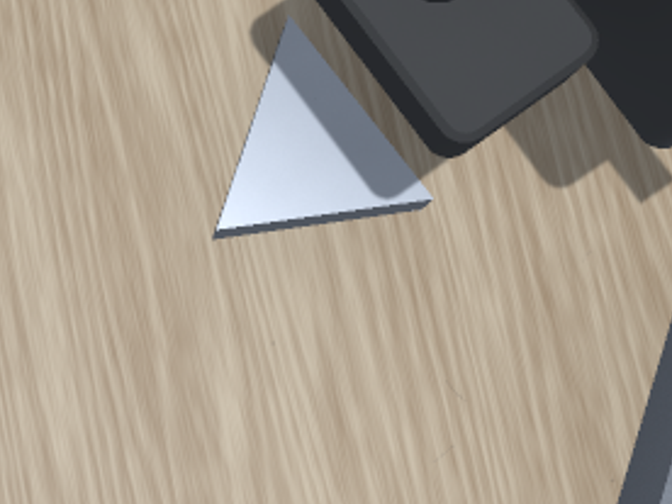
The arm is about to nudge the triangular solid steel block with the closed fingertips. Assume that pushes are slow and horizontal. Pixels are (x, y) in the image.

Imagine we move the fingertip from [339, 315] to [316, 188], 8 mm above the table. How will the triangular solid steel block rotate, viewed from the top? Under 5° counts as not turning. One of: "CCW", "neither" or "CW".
neither
